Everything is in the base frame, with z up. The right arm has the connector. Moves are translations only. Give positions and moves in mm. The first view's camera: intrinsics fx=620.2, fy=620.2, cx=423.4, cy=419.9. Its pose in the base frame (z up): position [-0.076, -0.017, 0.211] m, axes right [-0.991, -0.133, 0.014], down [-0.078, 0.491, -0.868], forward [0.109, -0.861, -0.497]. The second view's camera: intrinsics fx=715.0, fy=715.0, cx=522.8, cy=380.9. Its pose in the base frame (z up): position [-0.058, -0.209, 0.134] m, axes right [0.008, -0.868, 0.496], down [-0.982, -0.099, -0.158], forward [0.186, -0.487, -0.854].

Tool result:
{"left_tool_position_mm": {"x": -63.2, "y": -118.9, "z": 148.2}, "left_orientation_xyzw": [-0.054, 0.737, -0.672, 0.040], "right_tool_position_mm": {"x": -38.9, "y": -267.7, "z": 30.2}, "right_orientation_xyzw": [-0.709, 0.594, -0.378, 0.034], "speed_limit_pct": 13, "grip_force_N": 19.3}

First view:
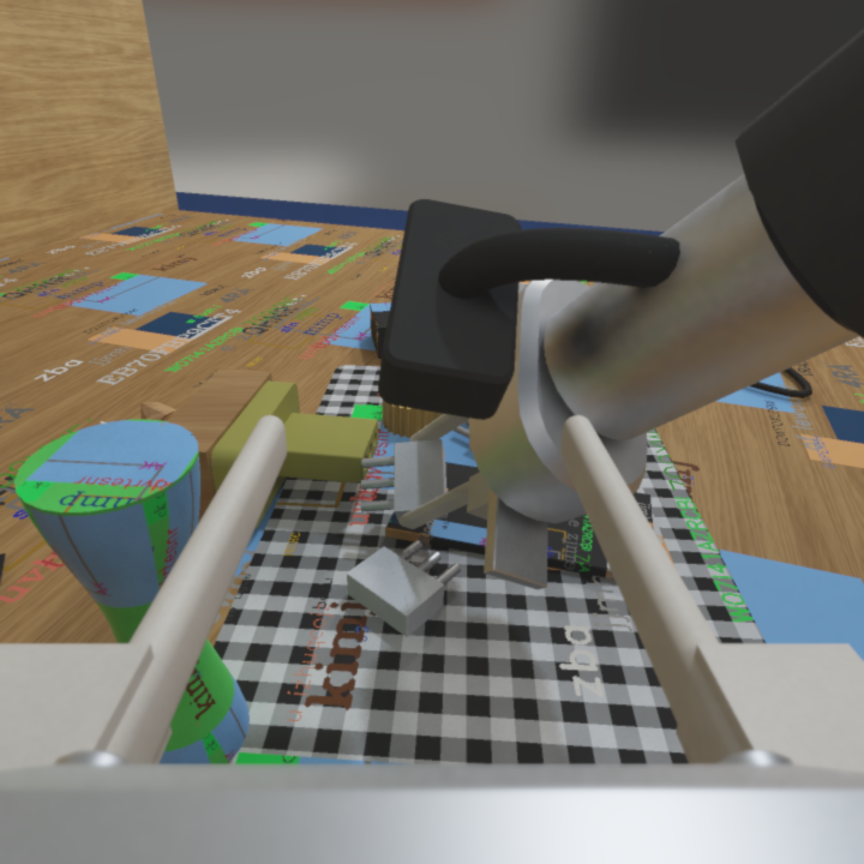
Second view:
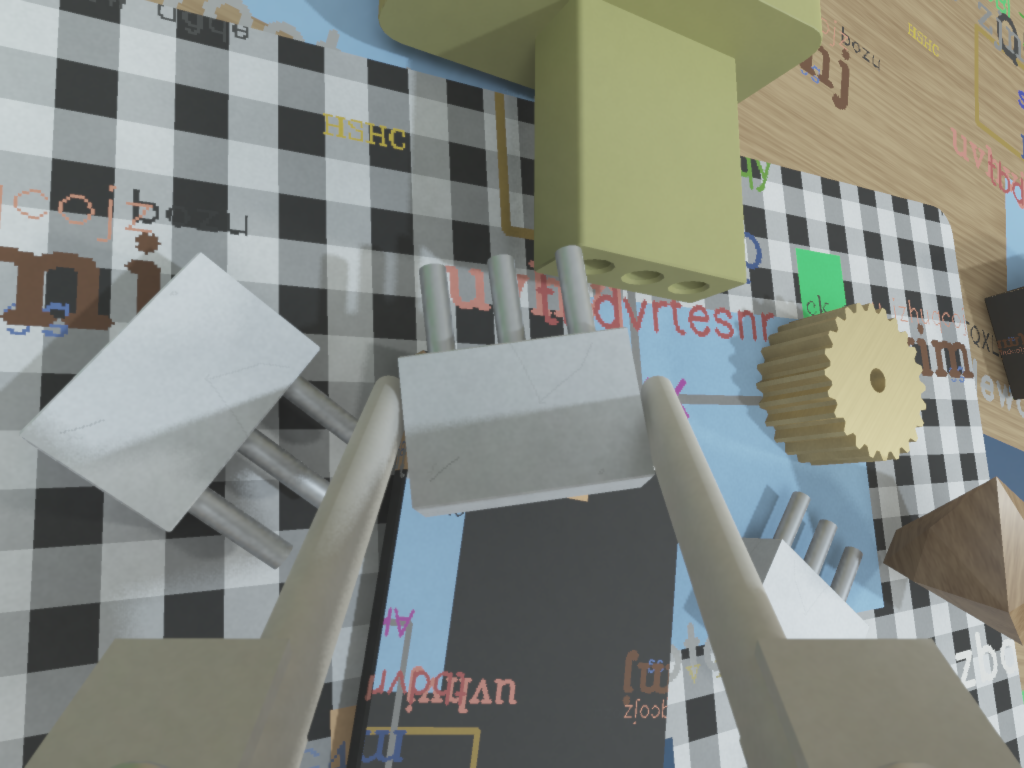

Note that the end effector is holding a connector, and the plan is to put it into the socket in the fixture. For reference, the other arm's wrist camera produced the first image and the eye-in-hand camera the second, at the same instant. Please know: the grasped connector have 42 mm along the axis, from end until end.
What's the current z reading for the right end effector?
30.2
